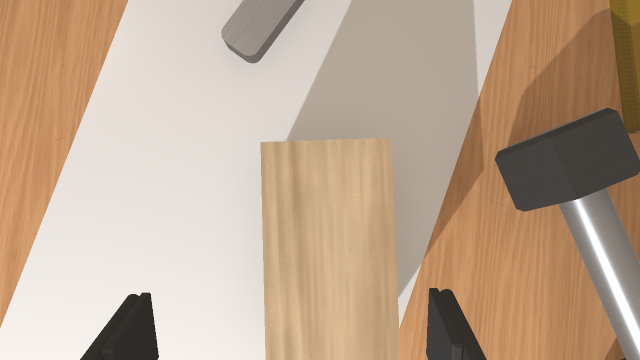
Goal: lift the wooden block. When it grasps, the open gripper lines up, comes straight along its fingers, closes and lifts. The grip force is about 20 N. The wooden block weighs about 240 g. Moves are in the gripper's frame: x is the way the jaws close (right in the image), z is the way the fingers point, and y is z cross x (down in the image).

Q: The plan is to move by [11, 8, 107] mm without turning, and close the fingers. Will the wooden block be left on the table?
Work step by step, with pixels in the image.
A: Open fingertips: [254, 213] and [404, 210]
Their height above the table: 55 mm
Way in: clear.
The fingers overlap it by 23 mm from their tips.
Width at the pads: 57 mm
Once gripped, the pads press on it head-on.
Weight: about 240 g
Center of mass: [329, 244]
The pads can hold that.
Answer: No

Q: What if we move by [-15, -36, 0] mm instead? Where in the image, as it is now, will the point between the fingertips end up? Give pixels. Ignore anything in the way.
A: [223, 193]

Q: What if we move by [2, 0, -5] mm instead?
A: [298, 334]
